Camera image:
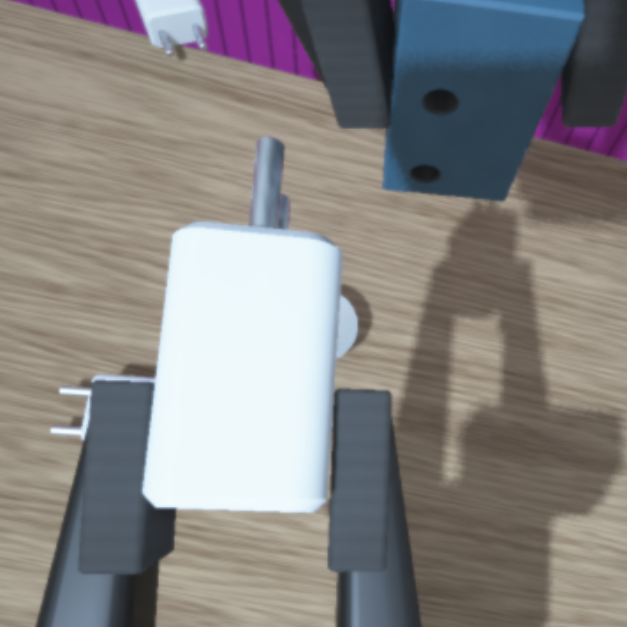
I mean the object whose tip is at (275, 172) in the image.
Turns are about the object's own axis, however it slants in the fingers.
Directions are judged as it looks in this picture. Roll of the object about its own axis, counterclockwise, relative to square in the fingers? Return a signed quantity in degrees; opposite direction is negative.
0
